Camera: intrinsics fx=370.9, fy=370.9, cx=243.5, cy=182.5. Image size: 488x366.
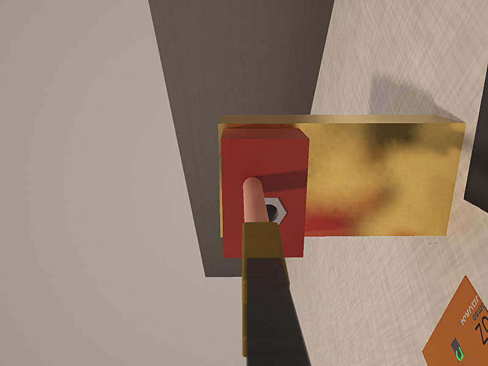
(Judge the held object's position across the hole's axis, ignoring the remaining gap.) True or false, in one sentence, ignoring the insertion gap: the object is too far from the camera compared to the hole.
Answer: False, it is not too far from the camera.
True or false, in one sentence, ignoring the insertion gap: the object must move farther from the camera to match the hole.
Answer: True, it must move farther from the camera.
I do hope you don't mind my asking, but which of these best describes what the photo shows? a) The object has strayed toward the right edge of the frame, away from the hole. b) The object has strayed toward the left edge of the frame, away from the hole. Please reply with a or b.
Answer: b
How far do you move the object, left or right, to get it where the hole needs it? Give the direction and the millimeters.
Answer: 5.9 mm right
